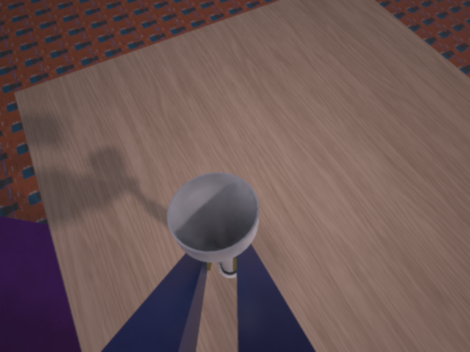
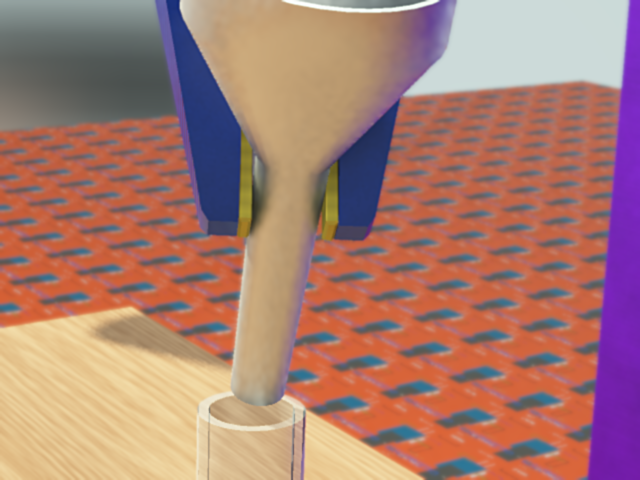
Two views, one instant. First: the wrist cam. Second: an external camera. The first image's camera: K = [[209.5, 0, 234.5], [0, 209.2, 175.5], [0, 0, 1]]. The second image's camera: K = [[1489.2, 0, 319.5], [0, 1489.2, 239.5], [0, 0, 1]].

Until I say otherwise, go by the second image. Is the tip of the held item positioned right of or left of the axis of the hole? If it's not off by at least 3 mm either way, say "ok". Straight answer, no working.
ok

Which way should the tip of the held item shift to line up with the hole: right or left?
Left

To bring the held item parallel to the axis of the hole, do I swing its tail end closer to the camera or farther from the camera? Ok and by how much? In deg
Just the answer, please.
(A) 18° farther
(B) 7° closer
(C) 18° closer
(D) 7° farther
A

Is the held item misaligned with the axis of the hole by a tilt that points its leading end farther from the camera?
Yes

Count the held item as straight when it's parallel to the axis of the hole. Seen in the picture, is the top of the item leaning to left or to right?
right
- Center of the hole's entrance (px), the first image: (230, 264)
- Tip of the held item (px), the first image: (228, 264)
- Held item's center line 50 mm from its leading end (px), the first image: (220, 234)
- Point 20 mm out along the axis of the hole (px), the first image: (230, 265)
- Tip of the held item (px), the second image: (257, 388)
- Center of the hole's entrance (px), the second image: (251, 409)
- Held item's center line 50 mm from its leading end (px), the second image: (299, 122)
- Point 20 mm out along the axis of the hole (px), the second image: (254, 293)
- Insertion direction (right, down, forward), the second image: [-0.03, 0.96, 0.26]
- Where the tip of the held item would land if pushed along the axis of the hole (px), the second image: (257, 410)
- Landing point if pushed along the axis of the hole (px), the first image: (228, 263)
